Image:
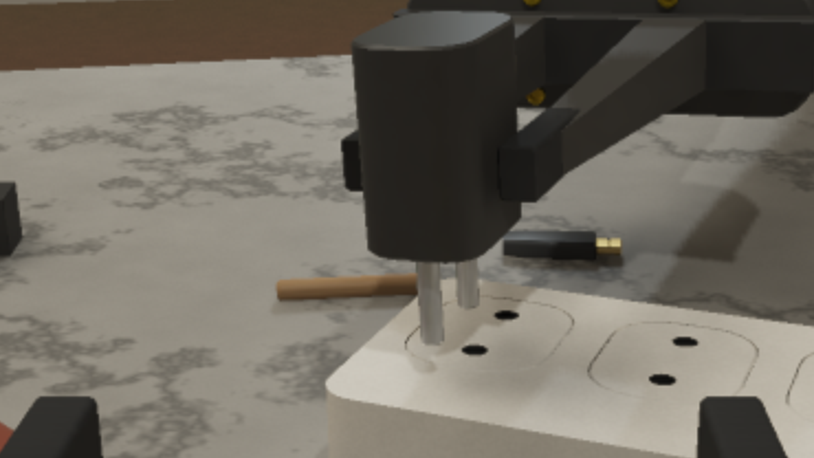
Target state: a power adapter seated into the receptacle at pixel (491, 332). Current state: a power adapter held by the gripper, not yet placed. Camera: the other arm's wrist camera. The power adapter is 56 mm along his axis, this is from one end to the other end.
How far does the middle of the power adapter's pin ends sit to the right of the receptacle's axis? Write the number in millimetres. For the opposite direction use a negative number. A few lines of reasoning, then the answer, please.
Leading end at (451, 323), receptacle at (491, 332)
Gap along the axis ≈ 8.3 mm
Pushed straight in, it lands at (451, 363)
Its miss has a component of 39.5 px left
Scale that way ≈ 5.04 px/mm
Offset = 39.5 / 5.04 = 7.8 mm
Answer: -7.8

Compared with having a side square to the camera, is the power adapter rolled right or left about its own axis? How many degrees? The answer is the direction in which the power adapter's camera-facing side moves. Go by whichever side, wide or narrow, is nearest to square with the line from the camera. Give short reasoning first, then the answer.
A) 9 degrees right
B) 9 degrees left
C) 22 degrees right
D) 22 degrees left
Across its leading end, its midline runs from (441, 322) to (461, 324)
Square to the camera, that would run from (440, 324) to (462, 323)
So it's rolled about 22° left
Answer: D

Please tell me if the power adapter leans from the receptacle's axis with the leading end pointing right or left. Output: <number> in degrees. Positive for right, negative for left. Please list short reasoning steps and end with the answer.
Leading end at (451, 323)
50 mm back along its center line: (436, 63)
If it were straight, that would be at (451, 64)
The difference has a component of 15.2 px left
At about 5.63 px/mm, that's 15.2 / 5.63 = 2.7 mm
Its top leans asin(2.7 / 50) = 3° that way, so its leading end points right
Answer: +3

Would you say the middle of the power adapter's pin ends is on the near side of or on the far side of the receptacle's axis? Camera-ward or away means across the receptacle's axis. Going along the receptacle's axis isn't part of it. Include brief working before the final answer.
Leading end at (451, 323), receptacle at (491, 332)
Gap along the axis ≈ 8.3 mm
Pushed straight in, it lands at (451, 363)
Its miss has a component of 31.2 px to the near side
Scale that way ≈ 2.05 px/mm
Offset = 31.2 / 2.05 = 15.2 mm
Answer: near side

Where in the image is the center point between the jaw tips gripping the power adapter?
(437, 170)

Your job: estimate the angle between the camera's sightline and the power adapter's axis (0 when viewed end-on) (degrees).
68 degrees

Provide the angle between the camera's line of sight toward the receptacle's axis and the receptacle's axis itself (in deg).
67 degrees

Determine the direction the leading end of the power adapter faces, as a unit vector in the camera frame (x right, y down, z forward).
[0.05, 0.92, 0.39]

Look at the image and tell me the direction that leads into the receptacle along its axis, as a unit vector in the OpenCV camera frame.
[0.00, 0.91, 0.41]

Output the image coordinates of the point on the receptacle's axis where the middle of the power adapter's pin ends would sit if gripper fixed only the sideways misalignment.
(491, 294)

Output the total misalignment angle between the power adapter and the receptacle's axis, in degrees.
3 degrees
